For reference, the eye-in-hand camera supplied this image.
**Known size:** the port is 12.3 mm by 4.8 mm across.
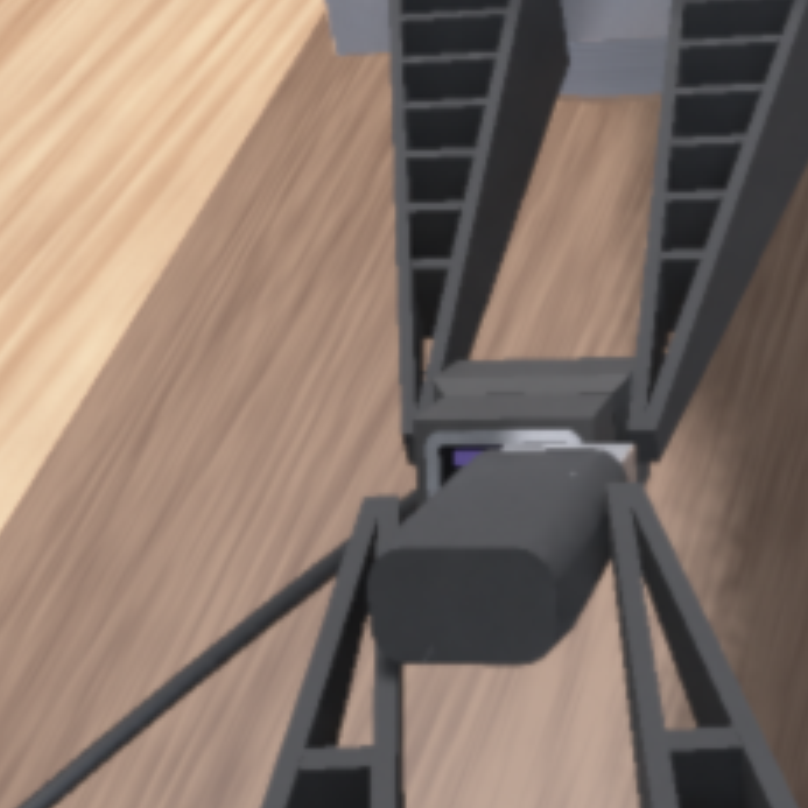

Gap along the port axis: 1.0 mm
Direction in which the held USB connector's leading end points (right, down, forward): [0.22, 0.03, 0.98]
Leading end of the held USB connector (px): (569, 469)
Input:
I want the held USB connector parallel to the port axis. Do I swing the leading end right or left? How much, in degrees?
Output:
0°
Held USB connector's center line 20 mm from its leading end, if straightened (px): (528, 522)
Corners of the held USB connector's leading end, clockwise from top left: (502, 445), (634, 443), (637, 494), (505, 495)
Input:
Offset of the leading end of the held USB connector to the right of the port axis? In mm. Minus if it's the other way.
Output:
6.2
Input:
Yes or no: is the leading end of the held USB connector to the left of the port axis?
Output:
No
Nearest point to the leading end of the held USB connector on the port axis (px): (502, 472)
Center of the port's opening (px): (504, 469)
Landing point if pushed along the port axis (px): (571, 467)
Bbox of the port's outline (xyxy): [437, 442, 572, 496]
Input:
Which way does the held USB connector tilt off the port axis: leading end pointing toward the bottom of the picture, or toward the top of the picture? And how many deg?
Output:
1° down
